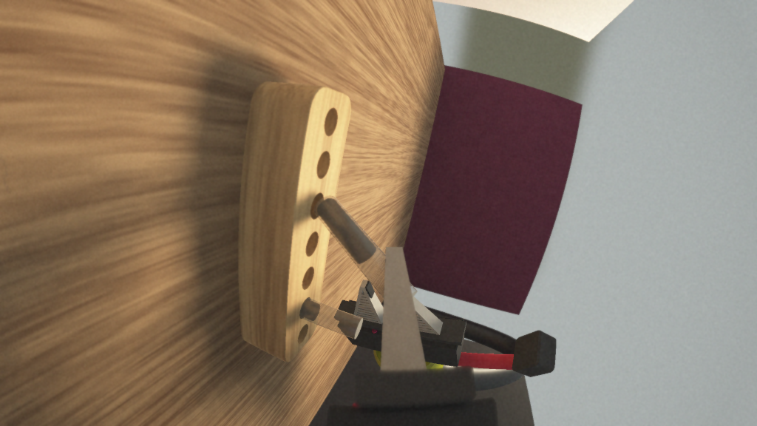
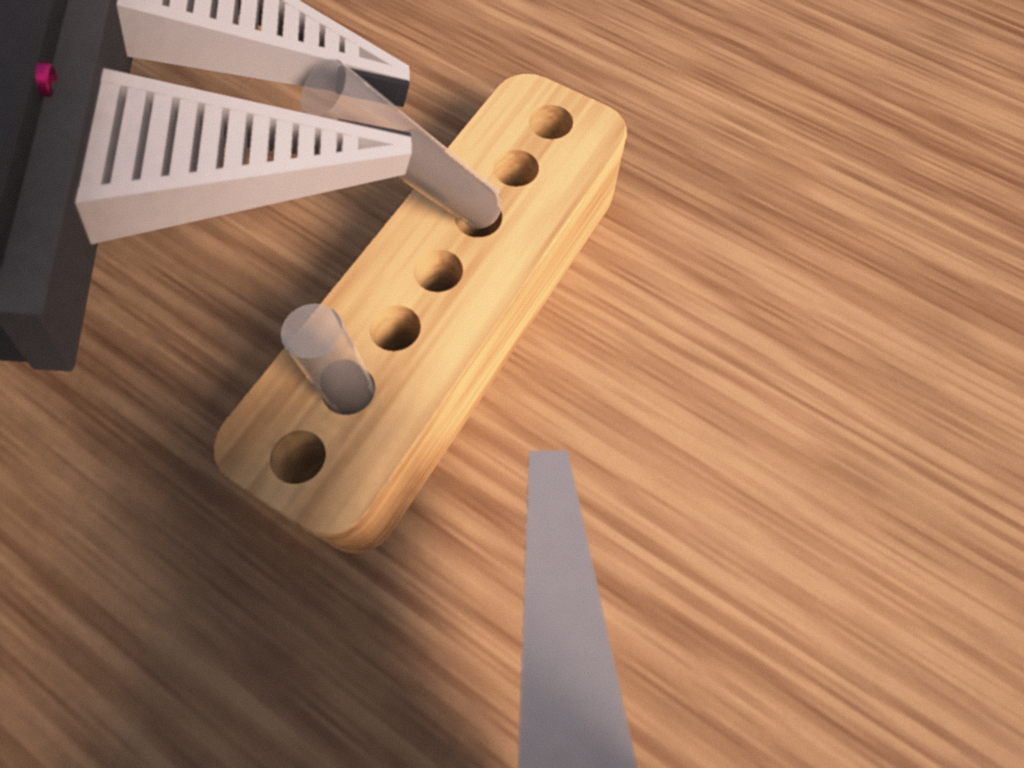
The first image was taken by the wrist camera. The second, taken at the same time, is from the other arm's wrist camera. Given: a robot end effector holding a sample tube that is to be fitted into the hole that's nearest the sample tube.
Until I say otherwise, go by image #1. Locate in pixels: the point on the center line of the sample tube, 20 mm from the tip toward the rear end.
[349, 235]
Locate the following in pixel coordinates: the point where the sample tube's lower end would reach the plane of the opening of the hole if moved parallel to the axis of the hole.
[318, 202]
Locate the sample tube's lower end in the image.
[324, 204]
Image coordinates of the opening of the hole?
[317, 206]
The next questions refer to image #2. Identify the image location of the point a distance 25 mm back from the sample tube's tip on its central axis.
[425, 164]
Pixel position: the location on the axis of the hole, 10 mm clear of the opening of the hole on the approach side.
[476, 193]
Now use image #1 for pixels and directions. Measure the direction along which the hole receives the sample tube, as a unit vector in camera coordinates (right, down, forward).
[-0.94, -0.26, 0.21]
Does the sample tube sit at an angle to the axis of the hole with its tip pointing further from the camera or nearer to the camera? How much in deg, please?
14 degrees further
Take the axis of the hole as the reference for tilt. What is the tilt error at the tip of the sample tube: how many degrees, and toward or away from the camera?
14° away from the camera
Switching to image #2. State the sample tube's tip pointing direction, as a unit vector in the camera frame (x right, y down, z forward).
[0.51, 0.18, 0.84]
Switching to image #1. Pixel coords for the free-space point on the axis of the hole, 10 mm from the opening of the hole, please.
[336, 211]
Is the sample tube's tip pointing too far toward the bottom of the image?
No
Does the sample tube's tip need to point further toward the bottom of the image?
Yes
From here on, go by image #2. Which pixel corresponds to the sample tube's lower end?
[484, 208]
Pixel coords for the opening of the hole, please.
[478, 217]
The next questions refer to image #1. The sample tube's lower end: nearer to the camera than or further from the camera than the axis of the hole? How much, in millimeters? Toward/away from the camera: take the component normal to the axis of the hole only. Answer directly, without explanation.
0.6 mm further
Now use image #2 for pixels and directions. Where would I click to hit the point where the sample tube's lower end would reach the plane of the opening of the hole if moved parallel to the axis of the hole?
[484, 215]
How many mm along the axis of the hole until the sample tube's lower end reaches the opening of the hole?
3.0 mm
